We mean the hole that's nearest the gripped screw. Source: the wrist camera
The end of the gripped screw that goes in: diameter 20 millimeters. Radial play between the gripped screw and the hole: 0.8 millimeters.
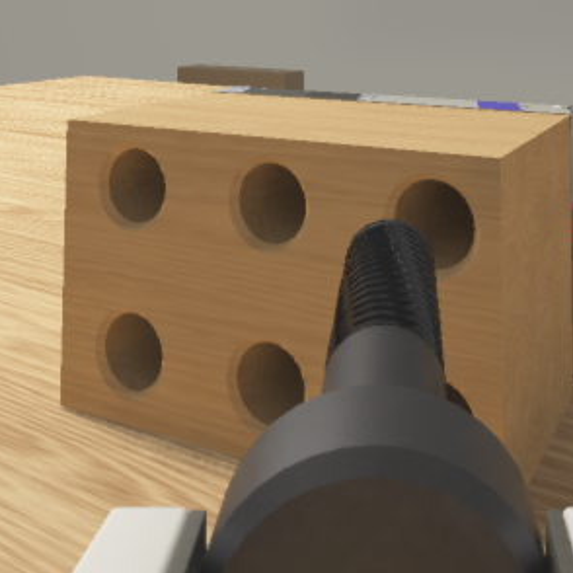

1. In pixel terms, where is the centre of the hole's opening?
(430, 226)
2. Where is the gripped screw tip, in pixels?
(389, 262)
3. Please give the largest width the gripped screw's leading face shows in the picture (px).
82
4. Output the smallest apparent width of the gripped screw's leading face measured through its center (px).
82
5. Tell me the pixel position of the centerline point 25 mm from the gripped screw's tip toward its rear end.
(387, 315)
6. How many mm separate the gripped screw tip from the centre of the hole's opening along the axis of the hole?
22 mm
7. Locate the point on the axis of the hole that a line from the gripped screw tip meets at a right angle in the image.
(391, 252)
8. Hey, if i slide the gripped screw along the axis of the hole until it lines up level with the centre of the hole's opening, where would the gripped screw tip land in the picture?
(428, 234)
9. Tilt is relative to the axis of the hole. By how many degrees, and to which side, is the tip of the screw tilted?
25° to the left
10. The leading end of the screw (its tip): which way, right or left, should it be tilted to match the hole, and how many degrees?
Right, 25°
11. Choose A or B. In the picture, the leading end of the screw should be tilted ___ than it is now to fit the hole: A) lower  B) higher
A
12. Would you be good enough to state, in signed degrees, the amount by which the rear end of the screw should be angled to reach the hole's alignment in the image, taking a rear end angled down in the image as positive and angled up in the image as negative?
-4°
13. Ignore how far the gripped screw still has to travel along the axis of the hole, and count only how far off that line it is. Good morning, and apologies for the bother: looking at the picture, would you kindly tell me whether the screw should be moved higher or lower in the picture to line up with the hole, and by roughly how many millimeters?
Higher, by 2 mm
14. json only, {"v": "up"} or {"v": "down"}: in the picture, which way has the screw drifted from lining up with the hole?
{"v": "down"}
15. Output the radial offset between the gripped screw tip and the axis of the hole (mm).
2
